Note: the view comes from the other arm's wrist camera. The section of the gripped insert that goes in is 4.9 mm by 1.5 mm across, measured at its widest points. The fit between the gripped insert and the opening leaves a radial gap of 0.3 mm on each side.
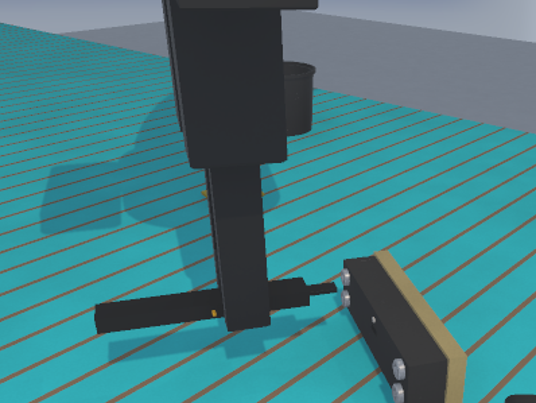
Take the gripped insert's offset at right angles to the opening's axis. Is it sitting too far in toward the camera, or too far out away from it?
Too far out away from it

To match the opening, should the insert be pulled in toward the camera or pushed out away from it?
Pulled in

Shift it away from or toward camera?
Toward

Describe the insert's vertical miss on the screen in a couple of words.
Too far up

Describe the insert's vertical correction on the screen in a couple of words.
Move it down
